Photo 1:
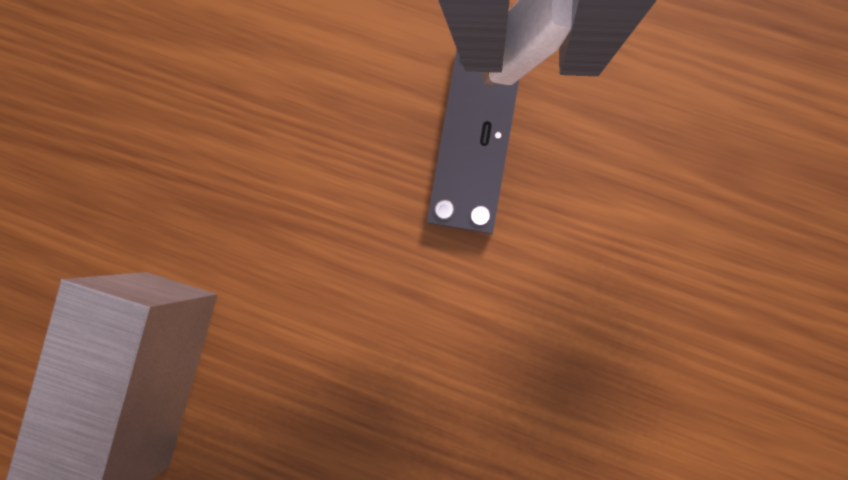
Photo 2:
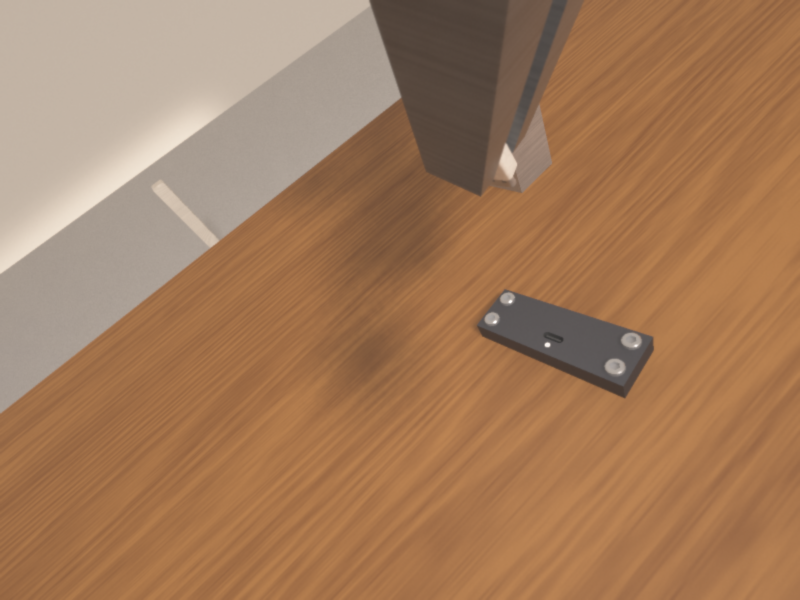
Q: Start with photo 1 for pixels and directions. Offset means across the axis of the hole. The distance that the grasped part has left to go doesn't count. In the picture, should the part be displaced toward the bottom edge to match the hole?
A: No
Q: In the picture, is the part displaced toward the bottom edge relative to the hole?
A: Yes
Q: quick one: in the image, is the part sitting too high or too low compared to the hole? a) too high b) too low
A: b
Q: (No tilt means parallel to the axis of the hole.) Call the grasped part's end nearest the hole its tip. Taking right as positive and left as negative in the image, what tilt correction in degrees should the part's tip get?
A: 22°
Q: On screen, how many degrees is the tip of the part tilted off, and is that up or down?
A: 4°, down
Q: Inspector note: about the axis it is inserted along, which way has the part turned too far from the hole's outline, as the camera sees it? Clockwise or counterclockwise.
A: counterclockwise
